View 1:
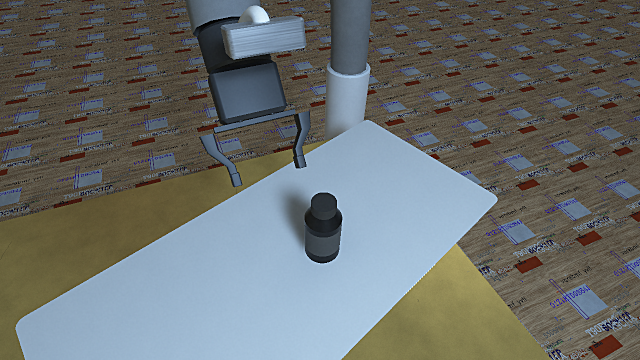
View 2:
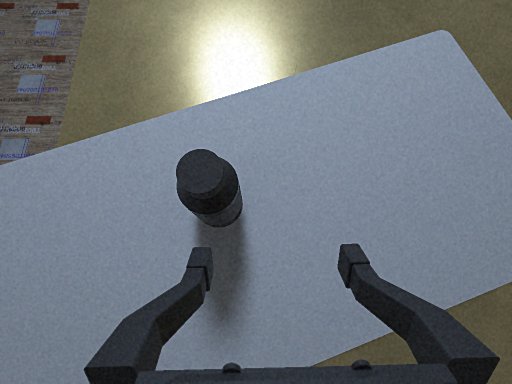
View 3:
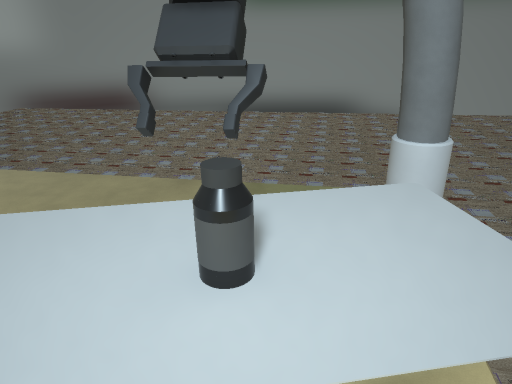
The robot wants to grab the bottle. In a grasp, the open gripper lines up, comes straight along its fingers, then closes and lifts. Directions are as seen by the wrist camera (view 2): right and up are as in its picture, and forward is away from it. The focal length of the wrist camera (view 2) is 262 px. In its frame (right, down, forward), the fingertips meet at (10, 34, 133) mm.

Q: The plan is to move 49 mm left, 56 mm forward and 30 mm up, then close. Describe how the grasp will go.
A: It's held firmly, and lifts cleanly.
